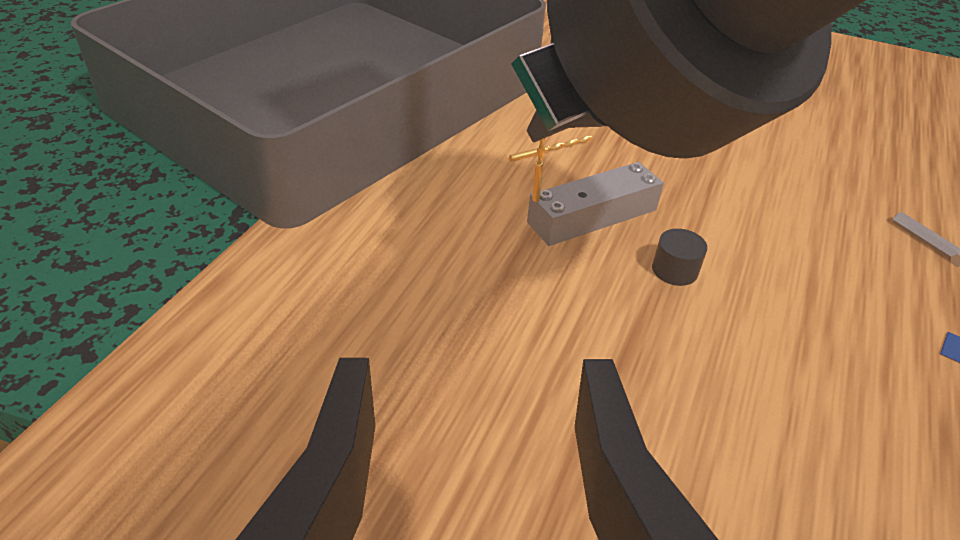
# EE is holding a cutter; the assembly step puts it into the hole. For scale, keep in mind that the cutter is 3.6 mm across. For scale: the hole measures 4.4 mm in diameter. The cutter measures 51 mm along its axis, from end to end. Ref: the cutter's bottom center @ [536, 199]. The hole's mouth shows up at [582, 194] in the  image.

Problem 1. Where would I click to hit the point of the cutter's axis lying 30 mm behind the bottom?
[540, 151]

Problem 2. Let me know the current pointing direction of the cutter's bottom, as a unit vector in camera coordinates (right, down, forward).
[0.00, 0.61, 0.79]

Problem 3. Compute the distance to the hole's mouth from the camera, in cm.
34.1 cm

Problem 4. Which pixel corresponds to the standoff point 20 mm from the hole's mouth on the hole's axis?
[589, 159]

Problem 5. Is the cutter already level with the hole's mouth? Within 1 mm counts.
yes

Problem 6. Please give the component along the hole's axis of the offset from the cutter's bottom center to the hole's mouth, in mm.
0 mm

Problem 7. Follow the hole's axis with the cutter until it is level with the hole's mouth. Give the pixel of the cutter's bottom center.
[536, 200]

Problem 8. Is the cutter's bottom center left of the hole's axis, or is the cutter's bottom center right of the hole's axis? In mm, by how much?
left, 21 mm

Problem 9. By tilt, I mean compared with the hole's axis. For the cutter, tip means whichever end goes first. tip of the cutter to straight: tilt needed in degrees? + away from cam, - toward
-9°

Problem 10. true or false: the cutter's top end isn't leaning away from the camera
true

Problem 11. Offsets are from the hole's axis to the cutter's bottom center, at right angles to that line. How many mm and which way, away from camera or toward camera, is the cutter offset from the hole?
9 mm toward the camera.

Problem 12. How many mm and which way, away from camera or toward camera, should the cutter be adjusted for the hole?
9 mm away from the camera.

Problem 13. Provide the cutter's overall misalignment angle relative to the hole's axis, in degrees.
9°
